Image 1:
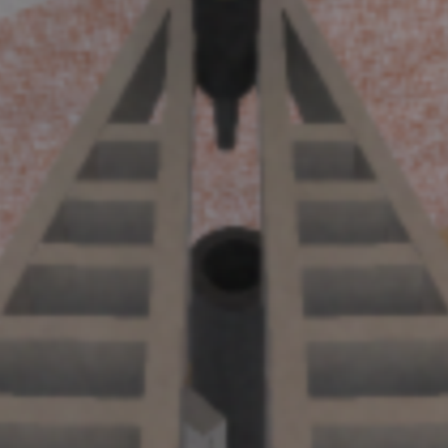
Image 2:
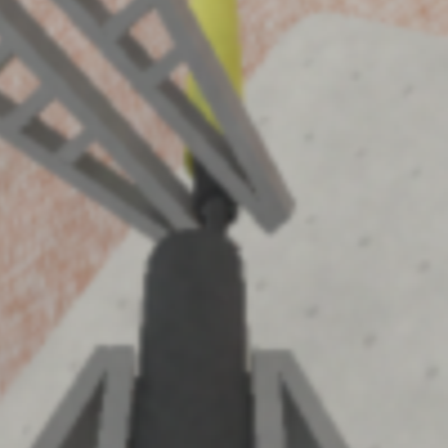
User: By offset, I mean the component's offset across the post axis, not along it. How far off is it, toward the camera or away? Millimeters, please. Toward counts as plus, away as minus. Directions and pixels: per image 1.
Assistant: +4.6 mm
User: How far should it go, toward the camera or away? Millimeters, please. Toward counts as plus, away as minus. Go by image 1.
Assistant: -4.6 mm
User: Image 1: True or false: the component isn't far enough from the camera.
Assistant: True
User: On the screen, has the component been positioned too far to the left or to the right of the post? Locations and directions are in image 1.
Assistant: It has been positioned too far to the right.
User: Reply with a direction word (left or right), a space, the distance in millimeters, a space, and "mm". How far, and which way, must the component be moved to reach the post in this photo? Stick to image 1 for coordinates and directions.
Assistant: left 0.9 mm
